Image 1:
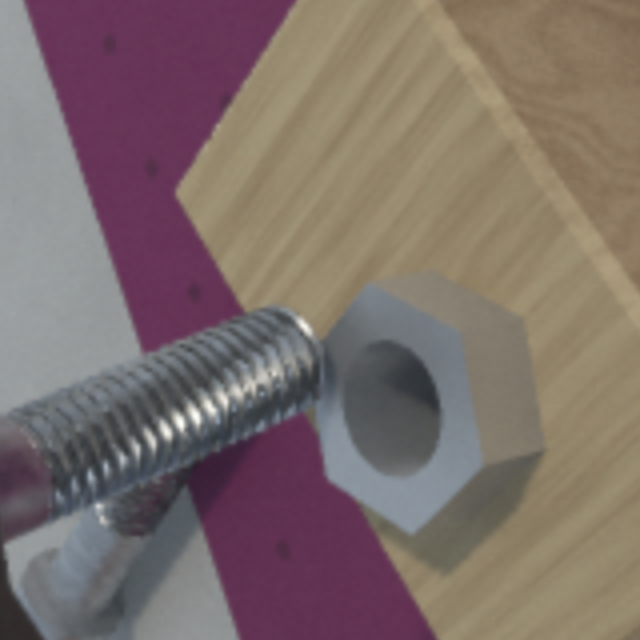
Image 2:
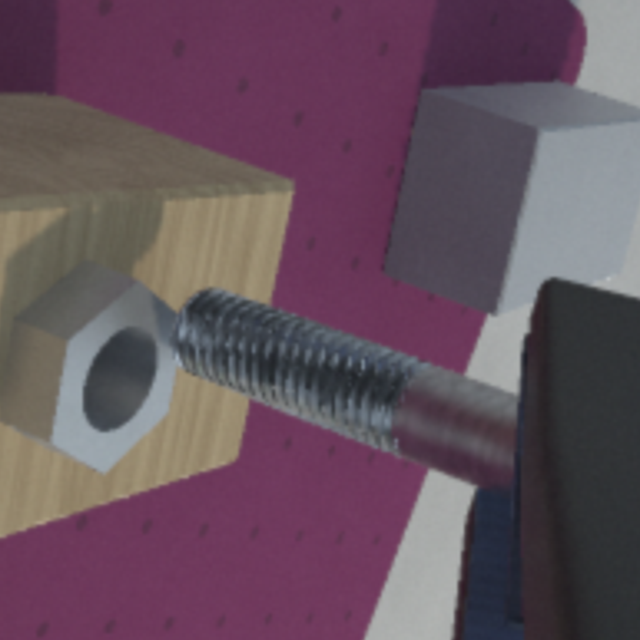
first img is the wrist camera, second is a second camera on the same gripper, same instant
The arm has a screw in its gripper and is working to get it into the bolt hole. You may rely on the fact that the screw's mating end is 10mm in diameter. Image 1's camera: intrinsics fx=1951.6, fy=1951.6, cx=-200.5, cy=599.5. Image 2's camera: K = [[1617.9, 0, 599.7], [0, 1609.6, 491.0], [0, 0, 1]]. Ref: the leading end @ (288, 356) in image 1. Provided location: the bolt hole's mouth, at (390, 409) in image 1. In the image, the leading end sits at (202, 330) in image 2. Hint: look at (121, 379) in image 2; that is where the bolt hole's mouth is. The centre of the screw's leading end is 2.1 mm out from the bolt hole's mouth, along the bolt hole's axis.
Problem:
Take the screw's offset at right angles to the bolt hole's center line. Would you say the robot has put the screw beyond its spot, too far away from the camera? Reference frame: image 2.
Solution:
Yes
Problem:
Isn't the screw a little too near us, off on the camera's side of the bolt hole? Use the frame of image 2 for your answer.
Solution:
No
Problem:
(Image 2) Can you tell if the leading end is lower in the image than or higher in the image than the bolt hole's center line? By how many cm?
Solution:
Higher, 0.8 cm
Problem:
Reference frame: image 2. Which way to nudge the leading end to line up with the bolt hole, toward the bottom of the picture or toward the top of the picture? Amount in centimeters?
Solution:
Down, 0.8 cm
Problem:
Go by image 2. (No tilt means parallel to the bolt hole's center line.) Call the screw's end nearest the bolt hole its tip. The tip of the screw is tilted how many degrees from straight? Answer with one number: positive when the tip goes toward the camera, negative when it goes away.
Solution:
-9°
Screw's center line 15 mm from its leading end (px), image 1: (154, 414)
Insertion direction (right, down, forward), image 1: [0.89, -0.22, 0.41]
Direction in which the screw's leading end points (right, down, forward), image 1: [0.84, -0.37, 0.40]
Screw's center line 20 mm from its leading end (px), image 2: (348, 385)
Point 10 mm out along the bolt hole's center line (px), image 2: (200, 412)
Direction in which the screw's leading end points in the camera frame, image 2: [-0.84, -0.32, 0.44]
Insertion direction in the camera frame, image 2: [-0.89, -0.36, 0.29]
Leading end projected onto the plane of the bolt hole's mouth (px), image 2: (186, 323)
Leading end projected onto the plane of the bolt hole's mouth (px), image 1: (307, 352)
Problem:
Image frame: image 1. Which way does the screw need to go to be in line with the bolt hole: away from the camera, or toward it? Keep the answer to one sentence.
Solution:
It needs to go toward the camera.
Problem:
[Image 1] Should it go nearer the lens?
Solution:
Yes
